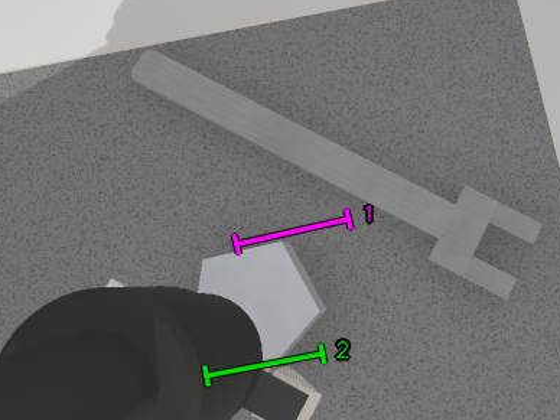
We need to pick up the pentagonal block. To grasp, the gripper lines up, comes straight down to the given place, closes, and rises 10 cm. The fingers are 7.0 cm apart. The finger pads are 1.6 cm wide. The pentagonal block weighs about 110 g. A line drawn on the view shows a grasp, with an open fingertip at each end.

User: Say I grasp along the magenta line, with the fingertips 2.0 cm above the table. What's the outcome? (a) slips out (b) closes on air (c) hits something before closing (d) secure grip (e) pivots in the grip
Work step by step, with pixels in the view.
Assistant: Open fingertips: (236, 244) and (348, 219)
Way in: a finger hits the pentagonal block at (232, 256).
Answer: c
